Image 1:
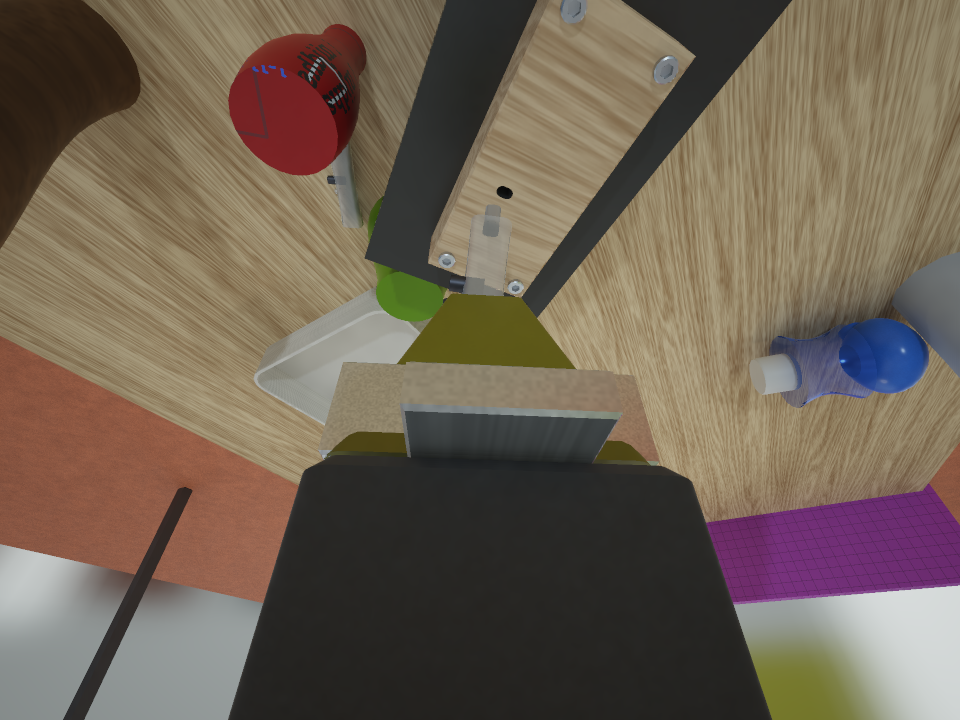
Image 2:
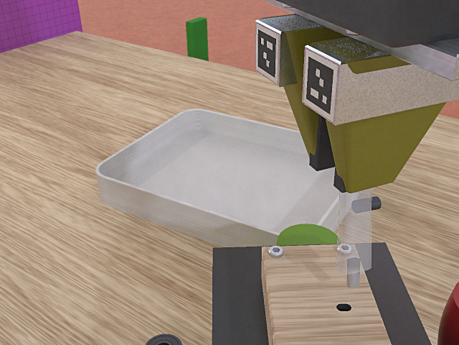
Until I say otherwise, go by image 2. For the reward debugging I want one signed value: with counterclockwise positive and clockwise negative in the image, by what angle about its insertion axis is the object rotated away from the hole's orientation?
21°
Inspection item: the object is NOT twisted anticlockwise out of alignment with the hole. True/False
False
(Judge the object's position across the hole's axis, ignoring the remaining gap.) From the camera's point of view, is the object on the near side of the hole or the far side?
The far side.
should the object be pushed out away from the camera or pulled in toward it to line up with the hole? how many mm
pulled in toward the camera, 3 mm
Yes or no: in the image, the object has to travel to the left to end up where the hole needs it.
Yes
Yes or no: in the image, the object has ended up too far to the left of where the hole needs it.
No
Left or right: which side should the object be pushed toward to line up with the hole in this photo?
left
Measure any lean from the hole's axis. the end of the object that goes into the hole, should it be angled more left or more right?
left
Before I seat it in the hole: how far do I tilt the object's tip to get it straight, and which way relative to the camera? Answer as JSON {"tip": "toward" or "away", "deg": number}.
{"tip": "away", "deg": 14}
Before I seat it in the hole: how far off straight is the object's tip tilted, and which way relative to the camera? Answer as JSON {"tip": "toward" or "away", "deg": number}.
{"tip": "toward", "deg": 14}
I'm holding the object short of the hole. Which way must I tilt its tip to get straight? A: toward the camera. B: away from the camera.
B
